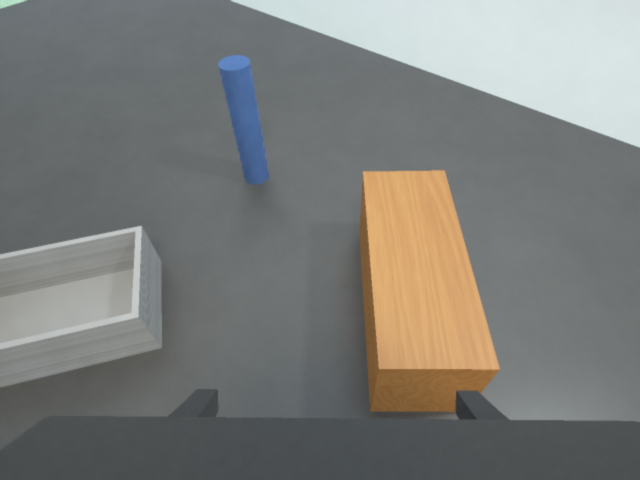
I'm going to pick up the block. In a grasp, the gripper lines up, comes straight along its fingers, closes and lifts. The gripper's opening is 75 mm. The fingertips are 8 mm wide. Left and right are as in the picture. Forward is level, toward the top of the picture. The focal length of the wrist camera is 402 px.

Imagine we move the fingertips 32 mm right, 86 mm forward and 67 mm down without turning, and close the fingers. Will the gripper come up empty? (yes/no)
yes

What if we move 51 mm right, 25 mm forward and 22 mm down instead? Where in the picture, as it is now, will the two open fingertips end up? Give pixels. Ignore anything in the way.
(368, 352) and (561, 353)

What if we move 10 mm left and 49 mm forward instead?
(213, 274) and (403, 273)

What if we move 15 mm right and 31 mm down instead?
(275, 426) and (476, 428)
